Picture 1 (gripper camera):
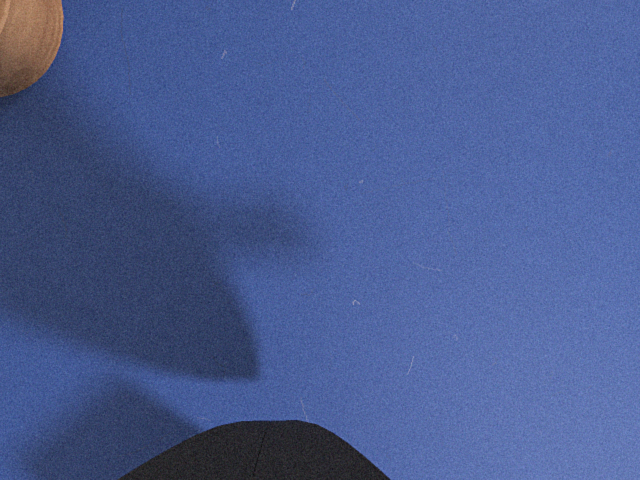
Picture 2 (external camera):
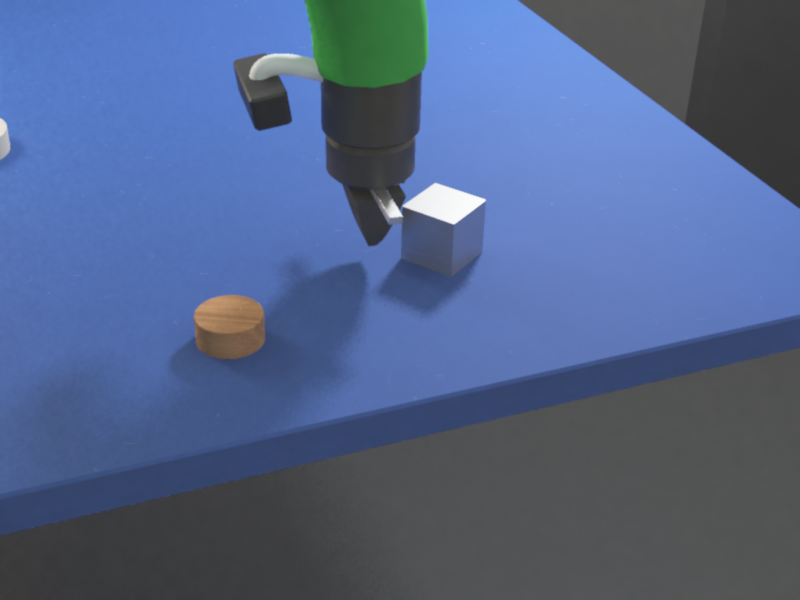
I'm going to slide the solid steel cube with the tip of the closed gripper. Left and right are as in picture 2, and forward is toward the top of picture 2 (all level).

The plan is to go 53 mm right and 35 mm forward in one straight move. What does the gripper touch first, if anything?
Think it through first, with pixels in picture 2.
Path of the gripper's tip: (369, 241) to (441, 218)
Height above the table: 13 mm to 13 mm
After 10 mm, a finger hits the solid steel cube at (402, 206).
Answer: The solid steel cube
